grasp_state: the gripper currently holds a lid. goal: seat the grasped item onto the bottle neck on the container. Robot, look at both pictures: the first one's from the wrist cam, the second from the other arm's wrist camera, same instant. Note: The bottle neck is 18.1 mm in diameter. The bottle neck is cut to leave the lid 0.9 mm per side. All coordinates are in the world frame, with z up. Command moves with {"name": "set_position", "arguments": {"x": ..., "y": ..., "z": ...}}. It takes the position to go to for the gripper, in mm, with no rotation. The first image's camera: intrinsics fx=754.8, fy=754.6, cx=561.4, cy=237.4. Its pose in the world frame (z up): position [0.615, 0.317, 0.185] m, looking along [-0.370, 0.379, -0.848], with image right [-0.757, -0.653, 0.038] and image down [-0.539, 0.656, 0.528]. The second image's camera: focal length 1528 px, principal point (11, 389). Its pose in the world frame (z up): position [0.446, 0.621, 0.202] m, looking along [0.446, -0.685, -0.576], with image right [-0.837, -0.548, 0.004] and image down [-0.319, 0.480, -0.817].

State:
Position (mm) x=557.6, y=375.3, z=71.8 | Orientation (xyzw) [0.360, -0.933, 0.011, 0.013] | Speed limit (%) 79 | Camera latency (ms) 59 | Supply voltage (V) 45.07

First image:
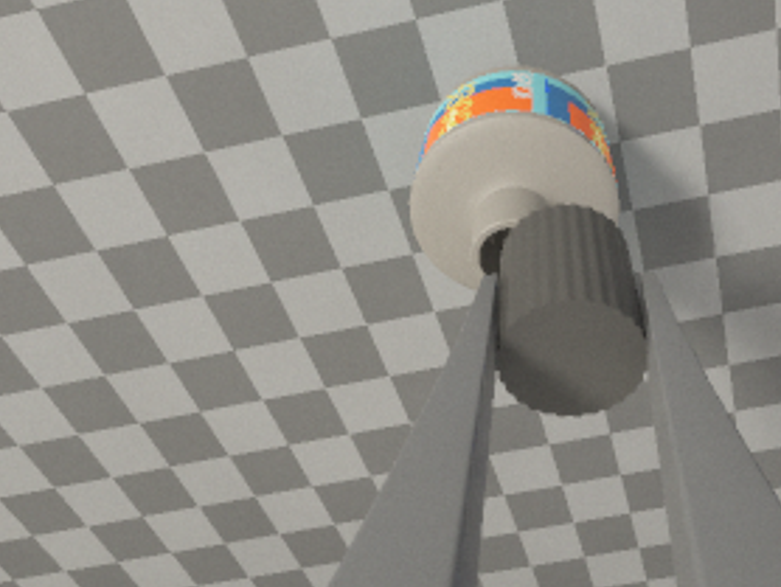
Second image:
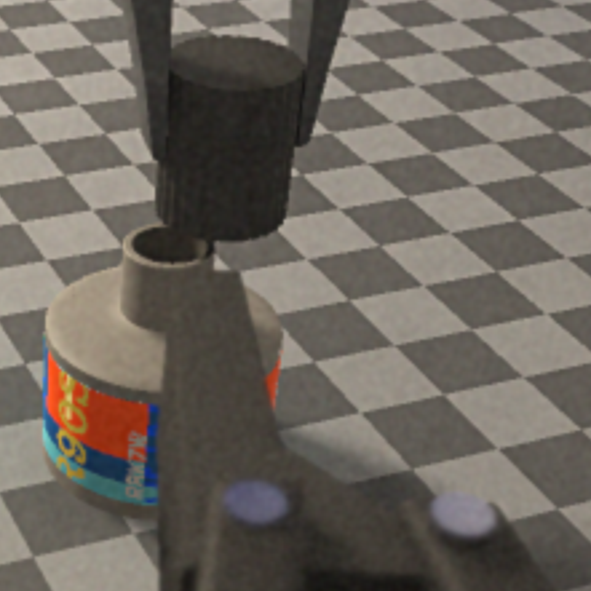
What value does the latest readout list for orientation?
[0.360, -0.933, 0.011, 0.013]
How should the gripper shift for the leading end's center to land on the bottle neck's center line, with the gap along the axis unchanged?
{"name": "set_position", "arguments": {"x": 563.5, "y": 384.4, "z": 71.8}}
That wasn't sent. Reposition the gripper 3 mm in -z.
{"name": "set_position", "arguments": {"x": 557.6, "y": 375.3, "z": 68.8}}
